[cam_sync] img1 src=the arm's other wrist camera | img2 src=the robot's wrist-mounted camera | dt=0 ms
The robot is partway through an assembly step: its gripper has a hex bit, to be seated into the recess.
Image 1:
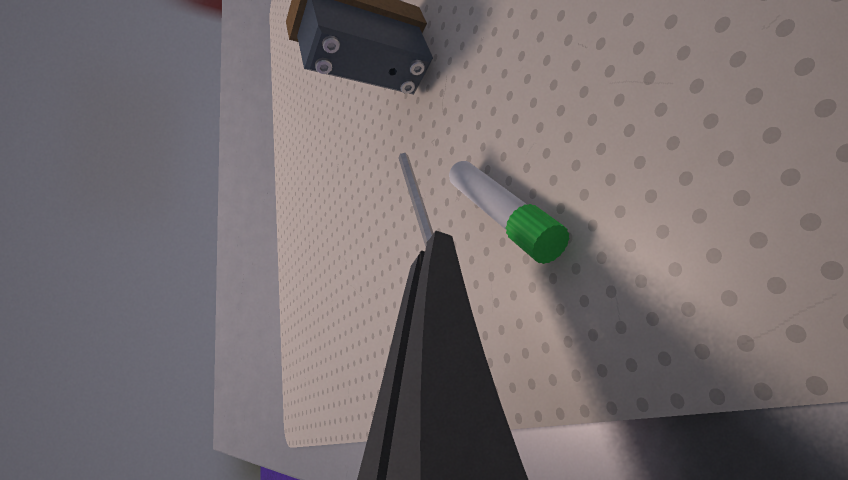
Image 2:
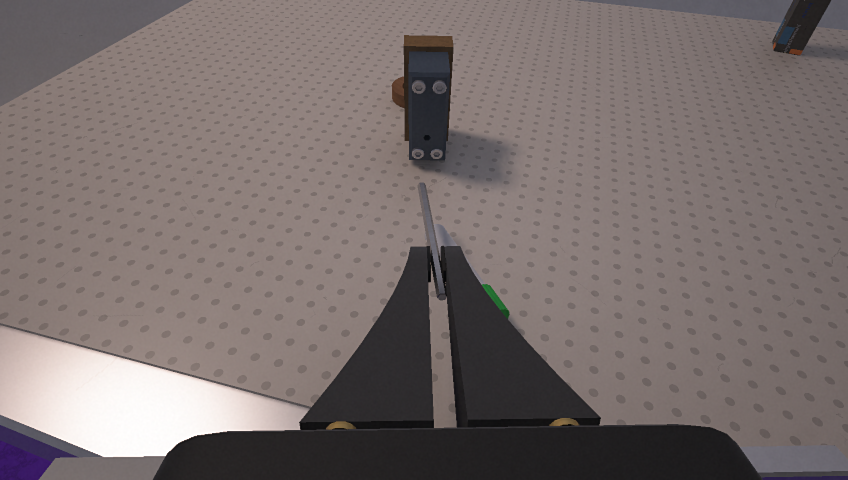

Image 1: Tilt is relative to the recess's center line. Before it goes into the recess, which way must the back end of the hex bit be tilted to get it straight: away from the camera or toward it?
The back end must be tilted 7° away from the camera.
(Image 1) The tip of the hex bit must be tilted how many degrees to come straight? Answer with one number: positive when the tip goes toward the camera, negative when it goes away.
+7°
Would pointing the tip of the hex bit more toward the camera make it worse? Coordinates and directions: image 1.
No
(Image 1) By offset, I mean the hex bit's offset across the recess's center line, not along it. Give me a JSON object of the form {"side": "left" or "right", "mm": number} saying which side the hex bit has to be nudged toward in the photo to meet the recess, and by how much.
{"side": "right", "mm": 6}
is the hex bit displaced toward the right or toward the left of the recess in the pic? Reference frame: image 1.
toward the left
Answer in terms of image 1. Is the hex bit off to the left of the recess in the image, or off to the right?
It's off to the left.
